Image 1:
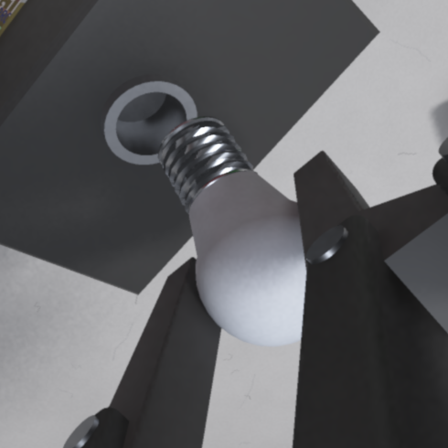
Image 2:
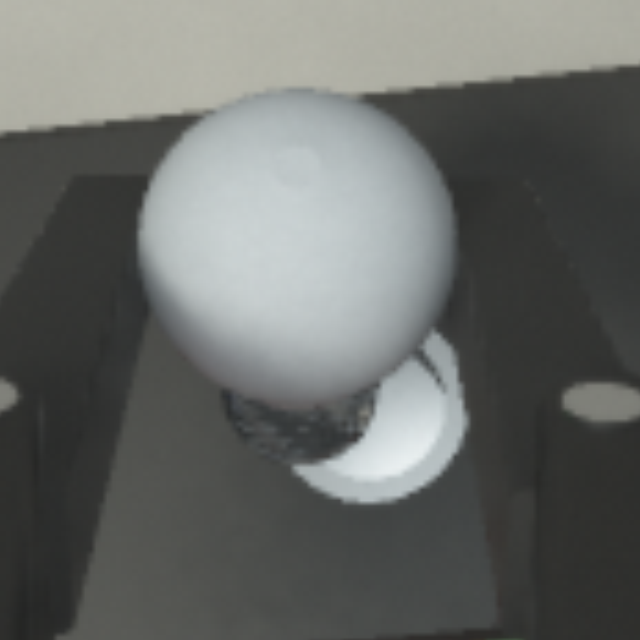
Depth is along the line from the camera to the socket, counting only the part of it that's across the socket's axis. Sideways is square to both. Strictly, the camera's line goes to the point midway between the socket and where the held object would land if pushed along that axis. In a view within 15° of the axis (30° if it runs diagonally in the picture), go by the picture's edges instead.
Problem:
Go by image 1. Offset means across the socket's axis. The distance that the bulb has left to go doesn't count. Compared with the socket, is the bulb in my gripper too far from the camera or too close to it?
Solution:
It's too close to the camera.
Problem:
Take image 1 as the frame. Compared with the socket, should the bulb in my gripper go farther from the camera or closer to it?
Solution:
It should go farther from the camera.
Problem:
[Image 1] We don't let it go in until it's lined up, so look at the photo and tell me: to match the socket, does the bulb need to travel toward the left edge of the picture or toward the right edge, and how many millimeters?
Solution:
Toward the left edge, 5 mm
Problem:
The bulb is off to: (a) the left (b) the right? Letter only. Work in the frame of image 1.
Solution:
b
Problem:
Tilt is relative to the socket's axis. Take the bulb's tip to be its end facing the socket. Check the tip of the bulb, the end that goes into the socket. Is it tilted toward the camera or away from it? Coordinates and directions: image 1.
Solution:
Toward the camera
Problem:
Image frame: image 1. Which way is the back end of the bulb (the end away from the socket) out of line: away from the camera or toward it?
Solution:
Away from the camera
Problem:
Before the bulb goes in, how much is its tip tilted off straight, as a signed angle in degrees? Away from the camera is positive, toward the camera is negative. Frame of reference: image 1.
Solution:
-17°
